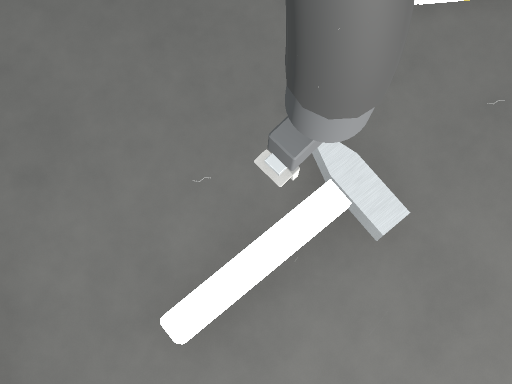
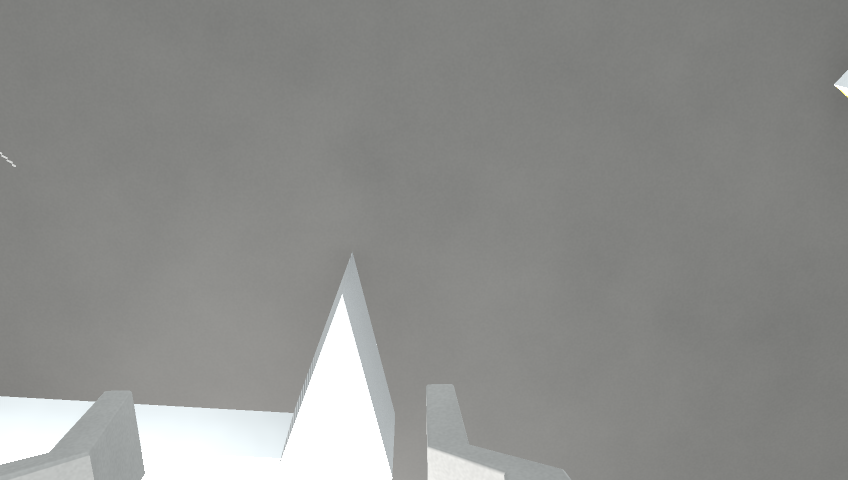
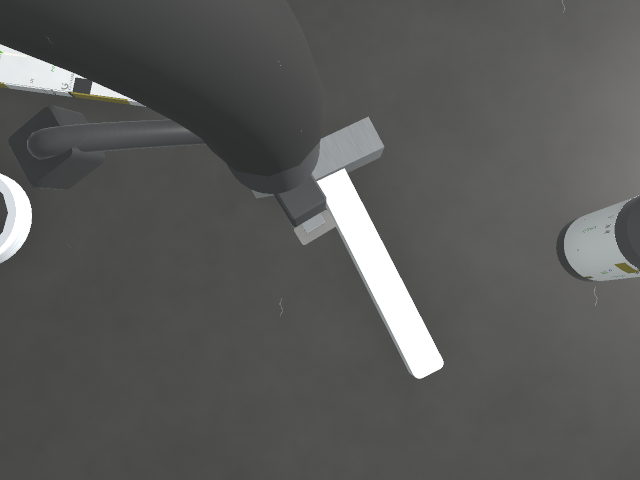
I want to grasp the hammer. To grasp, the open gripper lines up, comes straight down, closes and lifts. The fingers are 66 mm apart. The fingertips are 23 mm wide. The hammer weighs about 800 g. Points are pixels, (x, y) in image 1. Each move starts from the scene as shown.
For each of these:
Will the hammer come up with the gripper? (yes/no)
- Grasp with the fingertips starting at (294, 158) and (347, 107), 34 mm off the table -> no
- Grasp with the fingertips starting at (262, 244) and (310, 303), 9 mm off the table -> no
